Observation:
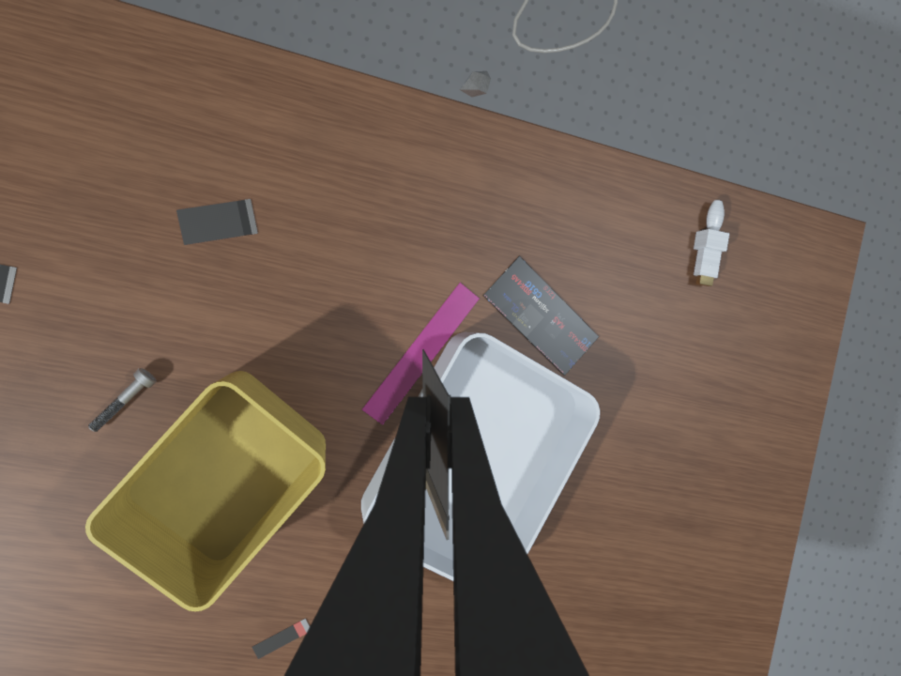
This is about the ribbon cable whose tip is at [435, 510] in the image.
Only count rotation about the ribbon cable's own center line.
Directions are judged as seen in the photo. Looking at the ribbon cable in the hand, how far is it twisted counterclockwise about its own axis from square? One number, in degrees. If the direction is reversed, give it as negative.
17
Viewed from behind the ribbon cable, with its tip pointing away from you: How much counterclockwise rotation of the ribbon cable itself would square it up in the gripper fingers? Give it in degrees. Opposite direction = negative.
-17
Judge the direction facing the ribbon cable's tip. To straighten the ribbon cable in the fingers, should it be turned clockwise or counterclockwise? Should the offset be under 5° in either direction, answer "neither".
Counterclockwise
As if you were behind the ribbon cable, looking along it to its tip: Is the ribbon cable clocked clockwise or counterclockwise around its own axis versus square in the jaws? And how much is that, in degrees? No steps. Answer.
Counterclockwise, 17°
